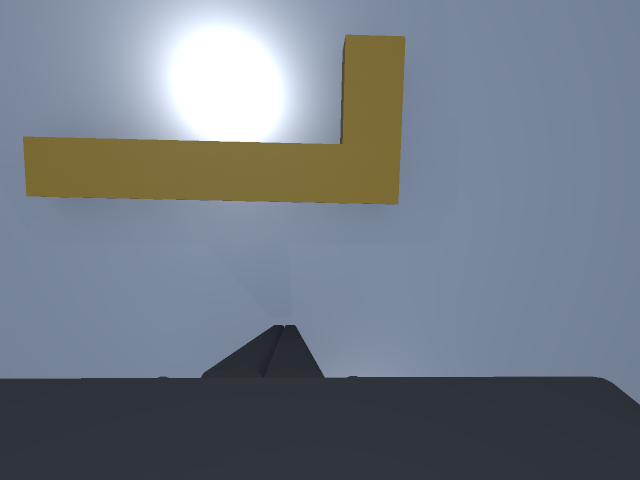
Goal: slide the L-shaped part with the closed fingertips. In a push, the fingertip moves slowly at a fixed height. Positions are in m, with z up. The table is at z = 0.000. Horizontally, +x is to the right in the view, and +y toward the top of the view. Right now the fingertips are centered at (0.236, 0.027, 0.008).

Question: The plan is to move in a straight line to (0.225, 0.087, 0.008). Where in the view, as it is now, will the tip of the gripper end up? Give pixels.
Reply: (247, 151)

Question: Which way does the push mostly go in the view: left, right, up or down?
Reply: up

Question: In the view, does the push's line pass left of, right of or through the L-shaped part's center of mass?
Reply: Through it

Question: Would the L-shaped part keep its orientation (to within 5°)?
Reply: Yes.

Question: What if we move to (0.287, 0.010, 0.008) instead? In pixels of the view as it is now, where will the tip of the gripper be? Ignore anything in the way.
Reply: (433, 380)
